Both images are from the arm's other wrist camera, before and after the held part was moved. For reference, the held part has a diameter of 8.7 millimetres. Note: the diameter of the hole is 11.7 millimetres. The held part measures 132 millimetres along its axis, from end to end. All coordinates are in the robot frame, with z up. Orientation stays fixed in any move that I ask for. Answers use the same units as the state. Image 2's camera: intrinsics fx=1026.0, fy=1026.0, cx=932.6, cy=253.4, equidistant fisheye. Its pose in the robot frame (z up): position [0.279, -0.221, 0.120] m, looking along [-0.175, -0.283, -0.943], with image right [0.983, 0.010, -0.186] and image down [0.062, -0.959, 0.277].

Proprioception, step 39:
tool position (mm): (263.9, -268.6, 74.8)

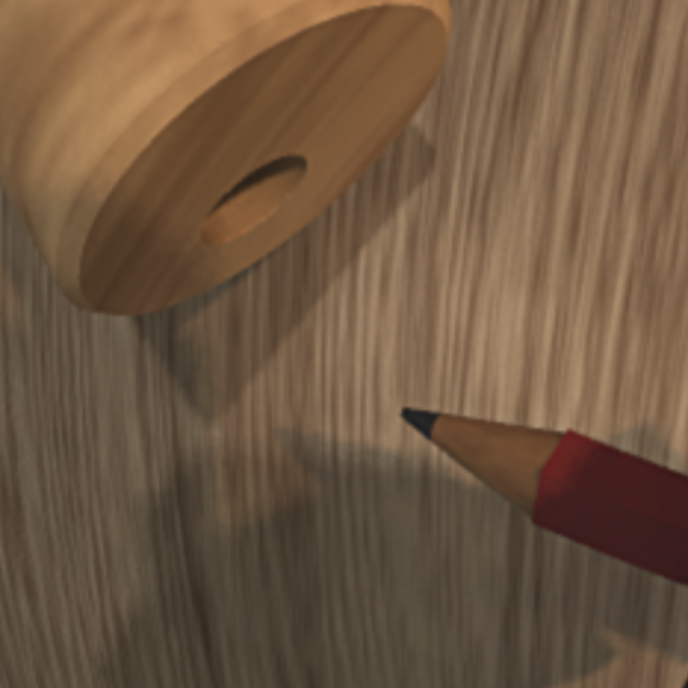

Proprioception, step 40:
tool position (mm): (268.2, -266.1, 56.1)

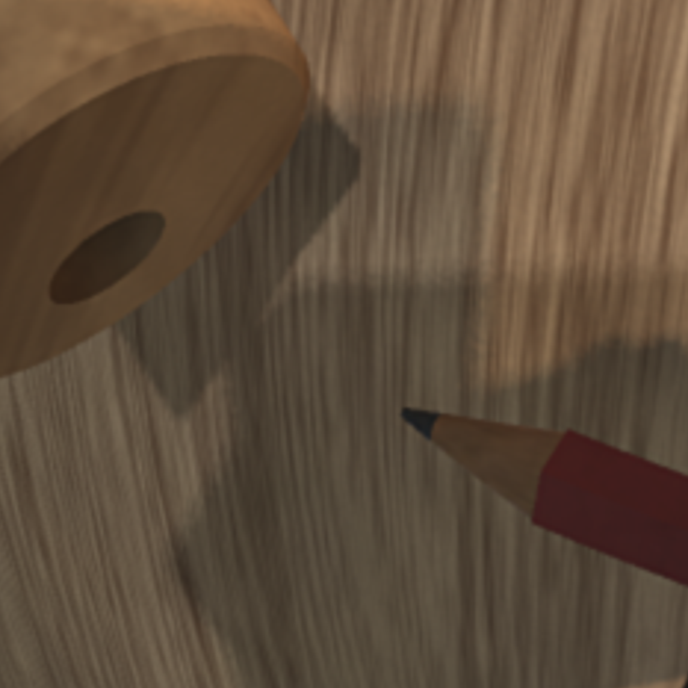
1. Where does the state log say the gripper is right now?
(268.2, -266.1, 56.1)
